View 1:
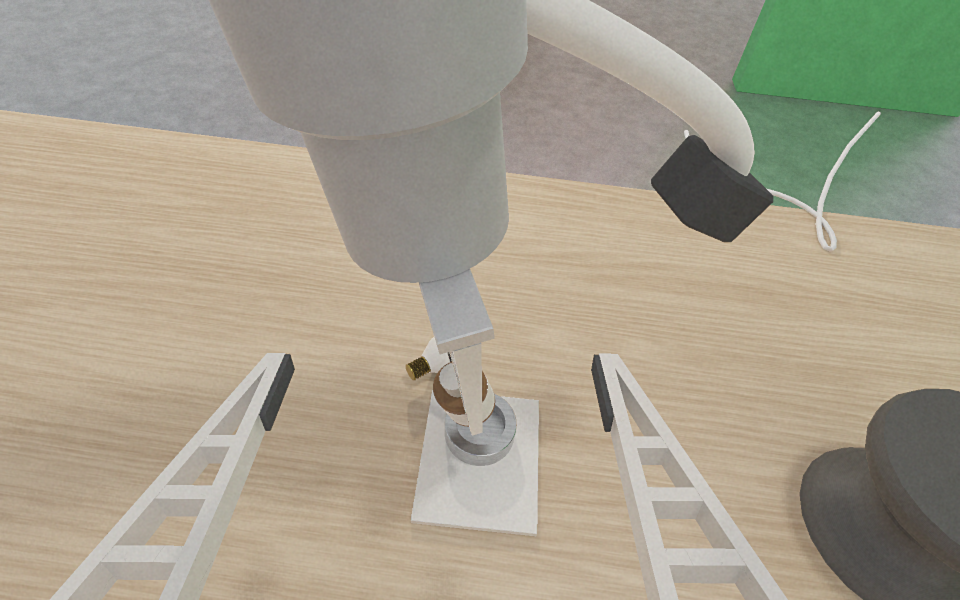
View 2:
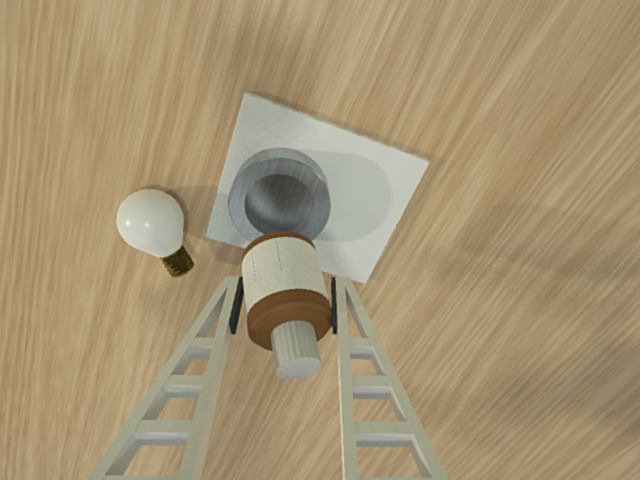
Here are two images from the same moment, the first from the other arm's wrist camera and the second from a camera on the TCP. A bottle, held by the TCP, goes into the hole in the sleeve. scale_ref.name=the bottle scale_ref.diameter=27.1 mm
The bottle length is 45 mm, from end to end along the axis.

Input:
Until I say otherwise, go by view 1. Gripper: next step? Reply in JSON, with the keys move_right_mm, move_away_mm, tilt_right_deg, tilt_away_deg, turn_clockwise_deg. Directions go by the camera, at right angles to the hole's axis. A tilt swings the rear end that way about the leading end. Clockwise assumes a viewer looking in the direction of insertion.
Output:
{"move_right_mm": 6.4, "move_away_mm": 2.8, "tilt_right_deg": 12, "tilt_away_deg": 15, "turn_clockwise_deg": 0}
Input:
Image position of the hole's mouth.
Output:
[480, 421]
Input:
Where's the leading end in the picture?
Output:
[471, 403]
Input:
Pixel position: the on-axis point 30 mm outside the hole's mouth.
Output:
[483, 395]
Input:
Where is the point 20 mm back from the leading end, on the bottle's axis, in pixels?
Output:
[463, 392]
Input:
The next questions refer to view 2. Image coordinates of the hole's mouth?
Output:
[279, 207]
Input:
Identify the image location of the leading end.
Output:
[278, 253]
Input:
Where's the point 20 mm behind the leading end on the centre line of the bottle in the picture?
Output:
[286, 298]
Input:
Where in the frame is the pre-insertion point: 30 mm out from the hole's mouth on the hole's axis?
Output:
[275, 244]
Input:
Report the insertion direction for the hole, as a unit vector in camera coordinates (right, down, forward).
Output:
[-0.03, -0.49, 0.87]
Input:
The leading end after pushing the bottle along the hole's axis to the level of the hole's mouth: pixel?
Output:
[281, 222]
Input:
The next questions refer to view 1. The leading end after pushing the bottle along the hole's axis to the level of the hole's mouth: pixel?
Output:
[469, 424]
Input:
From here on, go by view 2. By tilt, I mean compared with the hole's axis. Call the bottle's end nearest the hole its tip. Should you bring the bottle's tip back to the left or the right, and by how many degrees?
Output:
The right, 11°
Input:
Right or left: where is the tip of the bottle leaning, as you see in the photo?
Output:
left
